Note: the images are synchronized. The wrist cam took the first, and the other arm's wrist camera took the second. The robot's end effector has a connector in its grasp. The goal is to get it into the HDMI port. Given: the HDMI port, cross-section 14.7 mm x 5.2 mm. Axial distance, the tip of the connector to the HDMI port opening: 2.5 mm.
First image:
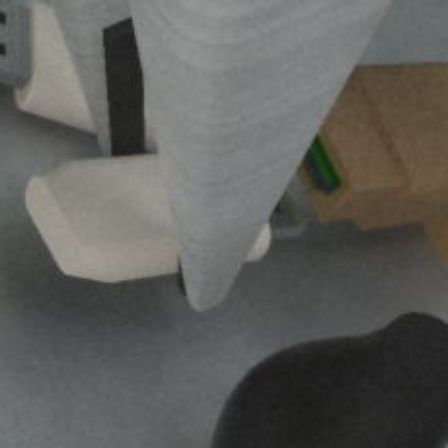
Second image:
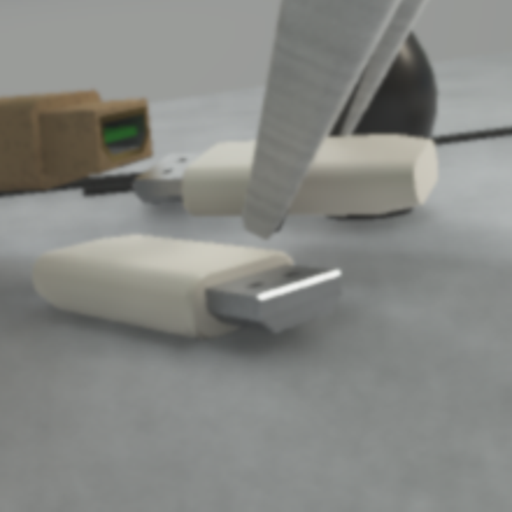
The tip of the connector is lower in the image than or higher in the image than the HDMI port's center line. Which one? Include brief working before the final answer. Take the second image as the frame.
Tip at (152, 180), HDMI port at (125, 134)
Gap along the axis ≈ 2.5 mm
Pushed straight in, it lands at (139, 180)
Its miss has a component of 47.1 px toward the bottom of the picture
Scale that way ≈ 6.32 px/mm
Offset = 47.1 / 6.32 = 7.5 mm
Final answer: Lower
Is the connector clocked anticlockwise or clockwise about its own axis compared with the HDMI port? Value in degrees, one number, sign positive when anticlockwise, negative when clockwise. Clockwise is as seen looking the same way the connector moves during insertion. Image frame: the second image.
9
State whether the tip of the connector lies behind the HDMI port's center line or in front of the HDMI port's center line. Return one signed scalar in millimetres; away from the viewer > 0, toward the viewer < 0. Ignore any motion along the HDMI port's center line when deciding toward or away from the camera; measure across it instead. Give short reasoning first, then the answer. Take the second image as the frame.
The second image: tip at (152, 180), HDMI port at (125, 134)
The first image: tip at (279, 199), HDMI port at (311, 152)
Let g be the gap along the axis, d the offset away from the second image's camera, and s the offset downward in the second image
s ≈ 7.4 mm
In the second image it looks 4.0 mm out along the axis: 0.89 g + 0.46 d - 0.01 s = 4.0
In the first image it looks 6.6 mm across the axis (down is positive): 0.92 d + 0.4 s = 6.6
Solving: g = 2.5 mm, d = 4.0 mm
Final answer: 4.0
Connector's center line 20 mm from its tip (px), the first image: (181, 210)
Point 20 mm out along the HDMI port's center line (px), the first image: (213, 161)
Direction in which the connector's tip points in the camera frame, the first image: [0.77, -0.22, 0.59]
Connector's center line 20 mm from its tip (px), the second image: (271, 176)
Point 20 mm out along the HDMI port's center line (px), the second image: (242, 127)
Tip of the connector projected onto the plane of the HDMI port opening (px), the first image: (291, 198)
